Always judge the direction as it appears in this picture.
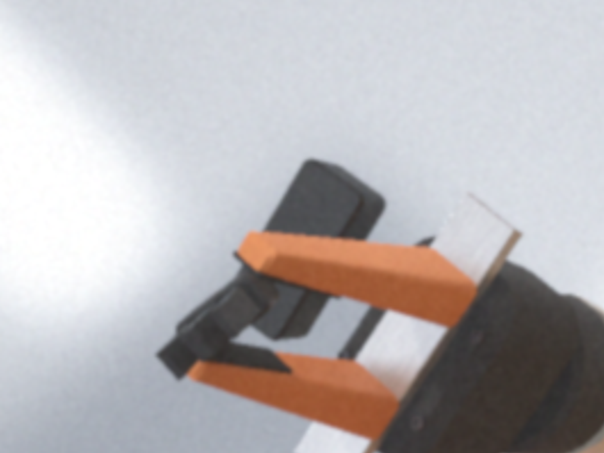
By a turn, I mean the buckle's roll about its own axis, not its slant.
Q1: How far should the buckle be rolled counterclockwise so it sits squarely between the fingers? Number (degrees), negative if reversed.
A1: 19
